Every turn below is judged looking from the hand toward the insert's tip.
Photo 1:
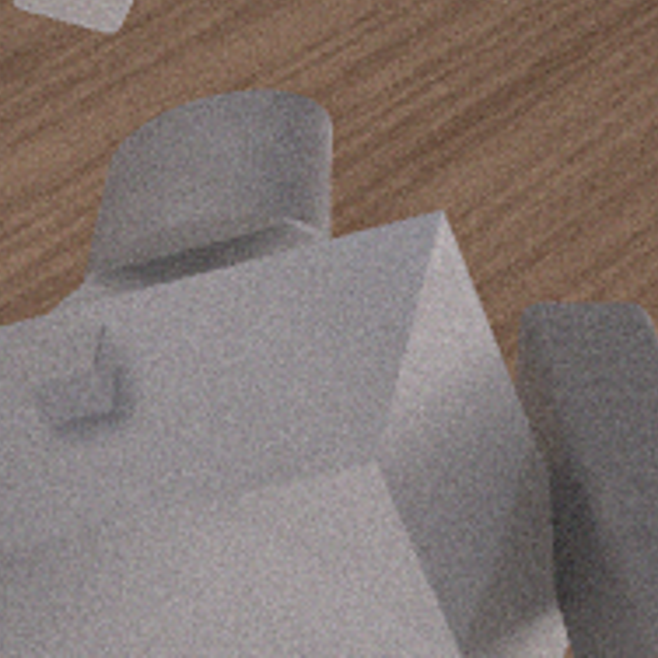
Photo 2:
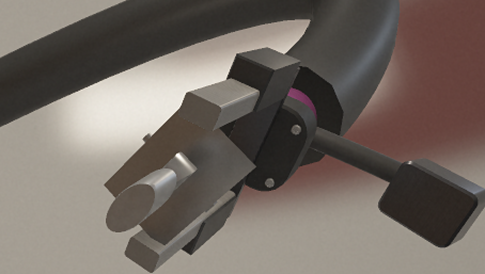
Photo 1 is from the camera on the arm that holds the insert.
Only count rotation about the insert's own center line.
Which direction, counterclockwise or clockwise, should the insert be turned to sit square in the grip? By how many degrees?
22 deg clockwise

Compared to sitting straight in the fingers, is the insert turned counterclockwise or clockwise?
counterclockwise
